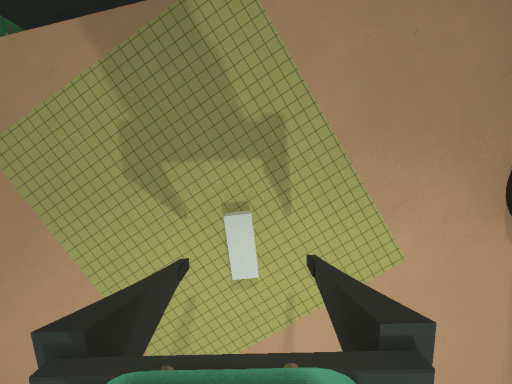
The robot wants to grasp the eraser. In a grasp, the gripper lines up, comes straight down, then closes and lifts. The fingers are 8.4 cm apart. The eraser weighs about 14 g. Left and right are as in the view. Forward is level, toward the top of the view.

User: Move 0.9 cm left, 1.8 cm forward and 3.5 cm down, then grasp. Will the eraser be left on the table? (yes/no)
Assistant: no

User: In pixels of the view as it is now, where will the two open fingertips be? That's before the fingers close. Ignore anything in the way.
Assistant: [193, 224] and [286, 221]

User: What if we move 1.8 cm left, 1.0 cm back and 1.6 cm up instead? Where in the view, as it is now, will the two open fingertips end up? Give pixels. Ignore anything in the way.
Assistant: [152, 289] and [284, 286]

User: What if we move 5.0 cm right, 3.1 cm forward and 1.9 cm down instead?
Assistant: [259, 214] and [364, 210]

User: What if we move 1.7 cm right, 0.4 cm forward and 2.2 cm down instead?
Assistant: [219, 245] and [319, 241]

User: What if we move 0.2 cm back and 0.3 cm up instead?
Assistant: [188, 267] and [307, 263]
